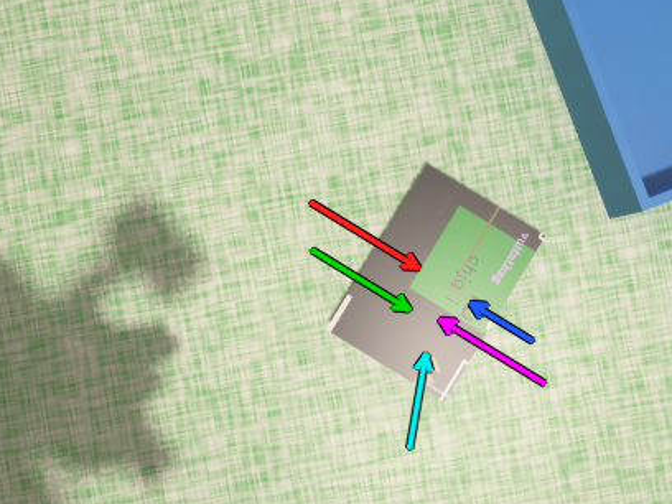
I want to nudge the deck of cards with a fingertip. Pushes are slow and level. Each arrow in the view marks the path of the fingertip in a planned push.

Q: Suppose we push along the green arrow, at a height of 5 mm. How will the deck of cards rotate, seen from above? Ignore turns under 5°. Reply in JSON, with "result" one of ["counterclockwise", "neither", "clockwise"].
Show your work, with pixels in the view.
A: The push goes from [313, 250] to [408, 309].
In the view, it goes mostly right.
The center of mass is at [435, 281].
The push's line passes below the center of mass.
Pushing right, below the center of mass, turns it counterclockwise.
Answer: {"result": "counterclockwise"}
